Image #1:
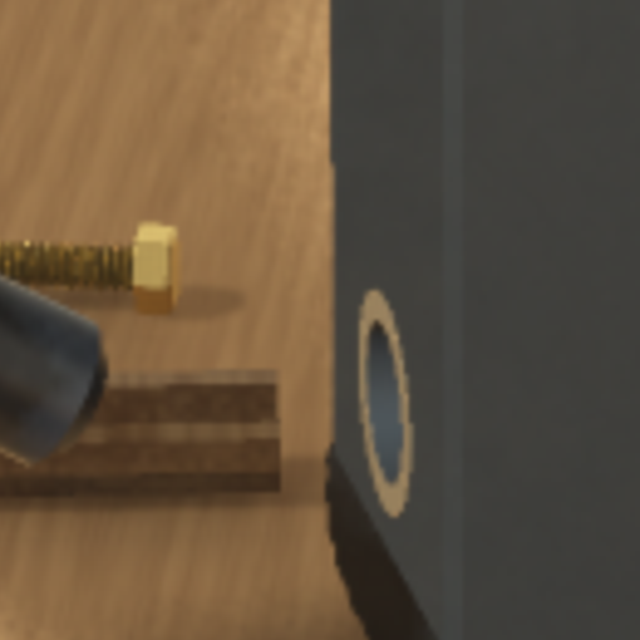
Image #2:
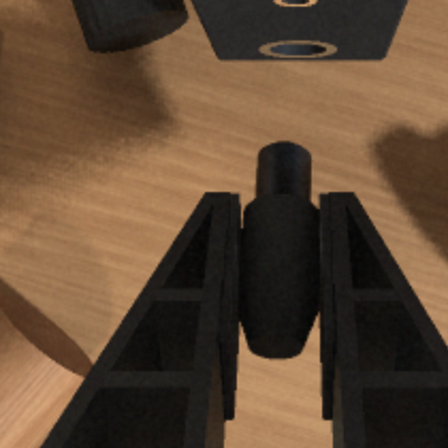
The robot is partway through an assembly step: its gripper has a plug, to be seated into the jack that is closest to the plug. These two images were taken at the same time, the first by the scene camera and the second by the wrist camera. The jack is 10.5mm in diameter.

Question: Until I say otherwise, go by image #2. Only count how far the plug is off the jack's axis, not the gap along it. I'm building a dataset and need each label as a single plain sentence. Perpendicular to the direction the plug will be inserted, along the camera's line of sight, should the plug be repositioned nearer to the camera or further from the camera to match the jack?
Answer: It should be repositioned further from the camera.
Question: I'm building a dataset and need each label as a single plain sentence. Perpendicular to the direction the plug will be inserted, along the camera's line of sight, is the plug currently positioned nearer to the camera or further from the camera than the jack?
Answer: It is positioned nearer to the camera.
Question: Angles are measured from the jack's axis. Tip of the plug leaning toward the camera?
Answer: No
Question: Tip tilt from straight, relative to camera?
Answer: 31.5° away from the camera.
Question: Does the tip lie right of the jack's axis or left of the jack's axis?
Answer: Left
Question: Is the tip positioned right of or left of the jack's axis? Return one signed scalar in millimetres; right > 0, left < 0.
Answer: -2
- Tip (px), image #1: (79, 402)
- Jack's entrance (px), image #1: (384, 403)
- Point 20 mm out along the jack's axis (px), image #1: (72, 431)
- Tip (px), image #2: (284, 152)
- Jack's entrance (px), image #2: (298, 49)
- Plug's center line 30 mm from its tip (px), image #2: (278, 297)
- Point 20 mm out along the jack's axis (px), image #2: (298, 158)
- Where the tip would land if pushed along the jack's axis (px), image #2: (284, 48)
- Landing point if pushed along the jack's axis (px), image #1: (375, 375)
